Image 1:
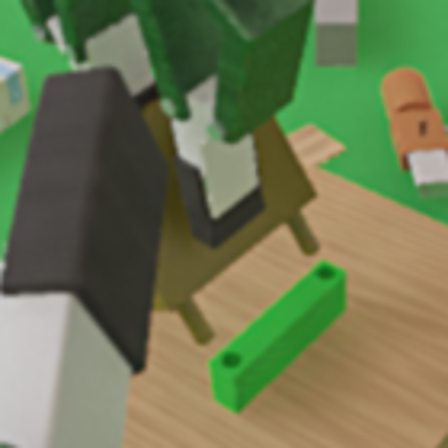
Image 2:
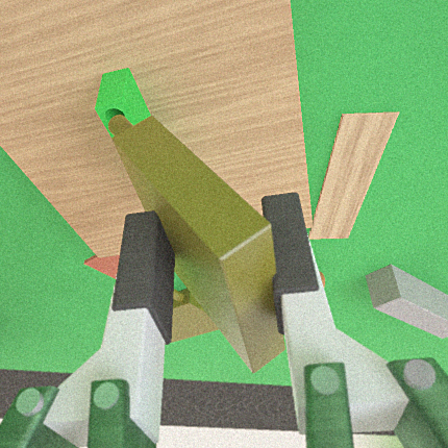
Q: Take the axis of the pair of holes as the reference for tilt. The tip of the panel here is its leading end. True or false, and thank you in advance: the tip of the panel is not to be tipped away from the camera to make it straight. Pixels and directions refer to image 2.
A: True
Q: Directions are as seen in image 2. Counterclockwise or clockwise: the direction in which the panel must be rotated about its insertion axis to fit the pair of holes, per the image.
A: counterclockwise
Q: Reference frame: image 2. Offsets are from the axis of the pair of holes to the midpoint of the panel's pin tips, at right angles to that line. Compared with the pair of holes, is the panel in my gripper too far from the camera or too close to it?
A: It's too close to the camera.
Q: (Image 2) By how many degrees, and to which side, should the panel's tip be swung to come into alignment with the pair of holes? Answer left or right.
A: 30 degrees, right
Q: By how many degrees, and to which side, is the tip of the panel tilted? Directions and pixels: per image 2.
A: 30° to the left
